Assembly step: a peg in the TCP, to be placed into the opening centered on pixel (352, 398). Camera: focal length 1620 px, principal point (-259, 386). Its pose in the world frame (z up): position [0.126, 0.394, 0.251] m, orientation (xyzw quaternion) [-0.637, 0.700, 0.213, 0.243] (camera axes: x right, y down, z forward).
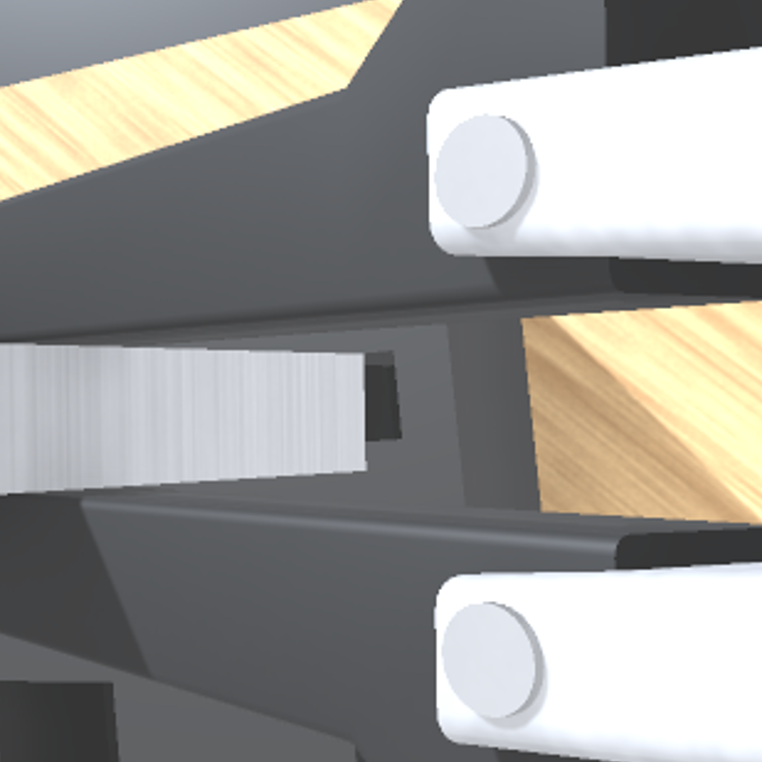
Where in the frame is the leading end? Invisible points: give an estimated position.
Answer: (311, 412)
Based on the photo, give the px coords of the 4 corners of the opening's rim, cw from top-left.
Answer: (304, 359), (393, 350), (402, 439), (312, 445)
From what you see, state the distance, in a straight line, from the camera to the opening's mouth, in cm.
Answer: 20.4 cm
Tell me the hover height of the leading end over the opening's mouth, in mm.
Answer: 60.7
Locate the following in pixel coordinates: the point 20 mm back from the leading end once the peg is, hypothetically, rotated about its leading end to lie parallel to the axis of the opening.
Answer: (219, 413)
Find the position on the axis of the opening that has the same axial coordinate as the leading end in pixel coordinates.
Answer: (136, 394)
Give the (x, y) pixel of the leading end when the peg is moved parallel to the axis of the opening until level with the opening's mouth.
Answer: (491, 412)
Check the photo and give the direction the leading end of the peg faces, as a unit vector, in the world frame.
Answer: [-0.01, -0.20, -0.98]
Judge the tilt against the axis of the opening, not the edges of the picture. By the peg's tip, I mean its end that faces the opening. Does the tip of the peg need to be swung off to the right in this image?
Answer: No.
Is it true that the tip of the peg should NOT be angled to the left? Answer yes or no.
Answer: no
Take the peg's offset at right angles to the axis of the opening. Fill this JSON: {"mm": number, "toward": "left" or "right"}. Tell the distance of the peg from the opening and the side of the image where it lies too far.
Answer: {"mm": 15.2, "toward": "right"}
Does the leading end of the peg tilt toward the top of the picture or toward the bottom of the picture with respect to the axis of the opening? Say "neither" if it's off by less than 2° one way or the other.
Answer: neither
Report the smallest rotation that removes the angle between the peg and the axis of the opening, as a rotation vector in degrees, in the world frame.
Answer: [12, -1, 0]
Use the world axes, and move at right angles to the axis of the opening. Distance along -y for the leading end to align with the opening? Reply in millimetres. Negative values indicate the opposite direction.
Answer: -15.0
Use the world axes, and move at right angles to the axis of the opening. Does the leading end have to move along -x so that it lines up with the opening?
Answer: no
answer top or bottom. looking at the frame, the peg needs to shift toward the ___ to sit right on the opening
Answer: top
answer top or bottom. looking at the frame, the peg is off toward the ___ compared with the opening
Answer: bottom
